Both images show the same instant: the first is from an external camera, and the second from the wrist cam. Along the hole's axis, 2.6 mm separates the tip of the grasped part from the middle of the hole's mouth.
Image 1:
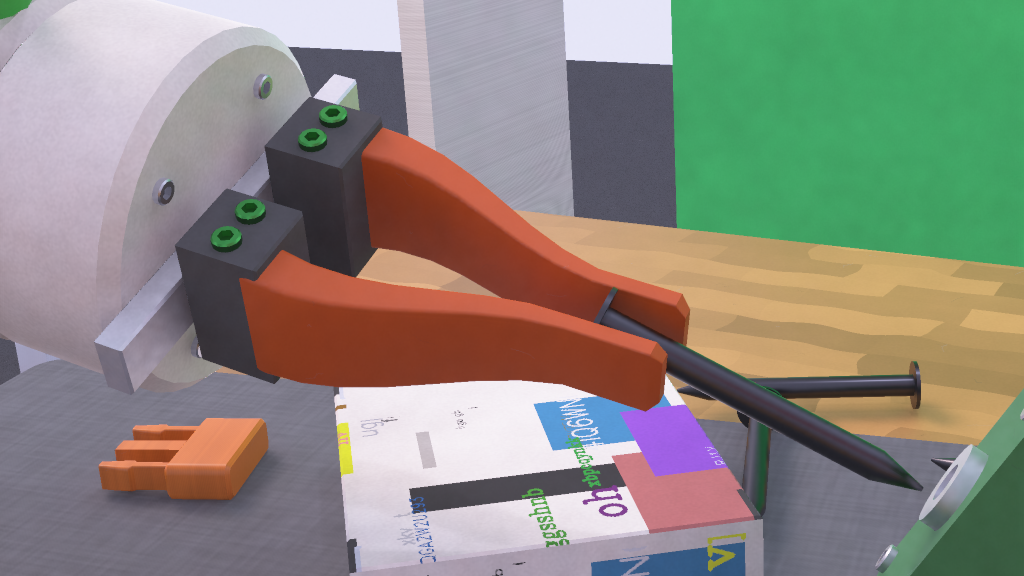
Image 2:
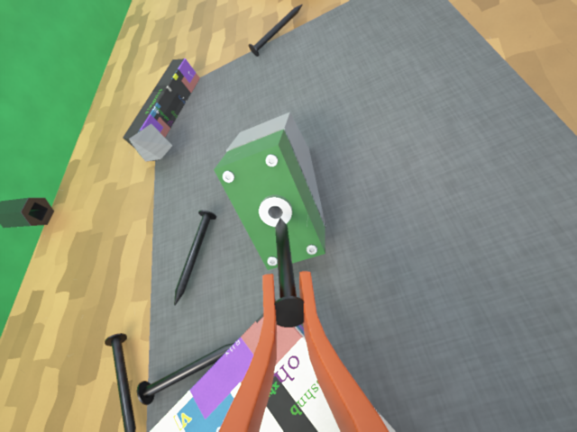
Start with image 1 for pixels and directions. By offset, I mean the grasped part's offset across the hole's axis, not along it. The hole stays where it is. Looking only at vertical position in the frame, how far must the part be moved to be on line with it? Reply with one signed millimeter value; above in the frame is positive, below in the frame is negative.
+3 mm
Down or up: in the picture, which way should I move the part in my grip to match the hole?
up
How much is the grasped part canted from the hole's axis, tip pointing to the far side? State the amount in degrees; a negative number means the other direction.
+6
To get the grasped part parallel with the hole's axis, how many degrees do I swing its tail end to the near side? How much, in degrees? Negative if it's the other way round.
-6
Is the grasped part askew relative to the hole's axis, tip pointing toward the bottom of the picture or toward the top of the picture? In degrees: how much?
up, 6 degrees
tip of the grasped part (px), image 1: [922, 489]
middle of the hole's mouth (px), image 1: [945, 482]
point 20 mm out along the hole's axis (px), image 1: [847, 416]
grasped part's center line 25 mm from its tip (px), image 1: [793, 421]
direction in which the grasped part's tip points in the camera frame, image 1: [0.88, 0.46, -0.10]
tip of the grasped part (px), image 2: [280, 218]
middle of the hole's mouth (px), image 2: [275, 212]
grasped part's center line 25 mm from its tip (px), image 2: [283, 246]
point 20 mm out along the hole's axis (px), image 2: [270, 233]
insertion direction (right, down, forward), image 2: [0.08, -0.48, 0.87]
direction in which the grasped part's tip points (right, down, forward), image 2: [-0.07, -0.48, 0.88]
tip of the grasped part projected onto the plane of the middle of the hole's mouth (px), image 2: [281, 215]
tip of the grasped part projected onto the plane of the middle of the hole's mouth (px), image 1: [935, 497]
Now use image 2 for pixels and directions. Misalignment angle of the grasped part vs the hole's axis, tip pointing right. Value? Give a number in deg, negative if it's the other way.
-8
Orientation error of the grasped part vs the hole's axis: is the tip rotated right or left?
left
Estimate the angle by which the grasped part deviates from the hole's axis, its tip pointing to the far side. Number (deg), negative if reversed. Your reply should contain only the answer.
+2
